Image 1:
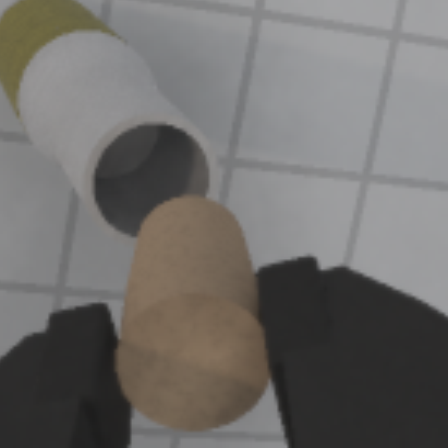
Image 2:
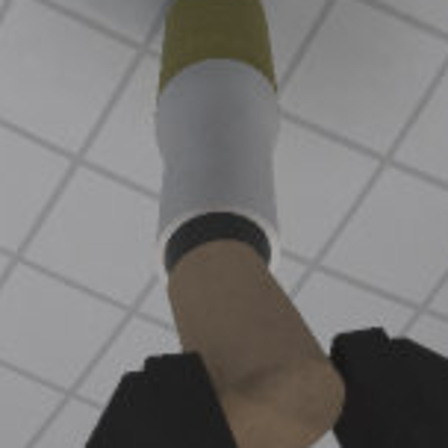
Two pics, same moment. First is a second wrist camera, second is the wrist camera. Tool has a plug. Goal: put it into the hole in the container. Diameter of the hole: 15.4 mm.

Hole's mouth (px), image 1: (151, 181)
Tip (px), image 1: (190, 246)
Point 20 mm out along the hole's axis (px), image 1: (191, 231)
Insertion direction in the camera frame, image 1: [-0.23, -0.25, 0.94]
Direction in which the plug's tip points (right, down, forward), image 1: [0.01, -0.33, 0.95]
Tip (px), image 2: (215, 281)
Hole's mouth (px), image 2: (217, 256)
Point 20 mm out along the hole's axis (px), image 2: (215, 337)
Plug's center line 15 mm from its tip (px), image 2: (245, 345)
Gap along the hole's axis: 13.3 mm
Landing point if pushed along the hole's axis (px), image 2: (216, 230)
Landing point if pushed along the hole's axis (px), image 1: (164, 212)
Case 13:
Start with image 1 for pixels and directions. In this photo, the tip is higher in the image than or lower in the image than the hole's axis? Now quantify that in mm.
4.3 mm lower
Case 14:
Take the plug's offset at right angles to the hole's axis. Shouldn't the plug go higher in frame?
Yes
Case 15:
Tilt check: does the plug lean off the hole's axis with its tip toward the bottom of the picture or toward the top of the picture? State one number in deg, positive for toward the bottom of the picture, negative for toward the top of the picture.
-4.3
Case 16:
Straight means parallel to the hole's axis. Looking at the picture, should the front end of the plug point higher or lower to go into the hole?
lower
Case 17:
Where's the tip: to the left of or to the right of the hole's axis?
Right
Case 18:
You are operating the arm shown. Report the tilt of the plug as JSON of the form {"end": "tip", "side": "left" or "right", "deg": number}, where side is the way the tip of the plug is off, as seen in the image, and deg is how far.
{"end": "tip", "side": "right", "deg": 14.0}
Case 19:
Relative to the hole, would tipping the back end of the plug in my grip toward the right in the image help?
Yes
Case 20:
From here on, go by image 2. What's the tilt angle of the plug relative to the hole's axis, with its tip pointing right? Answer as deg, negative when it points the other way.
-14.6
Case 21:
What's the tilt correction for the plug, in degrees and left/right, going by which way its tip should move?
14.6° right
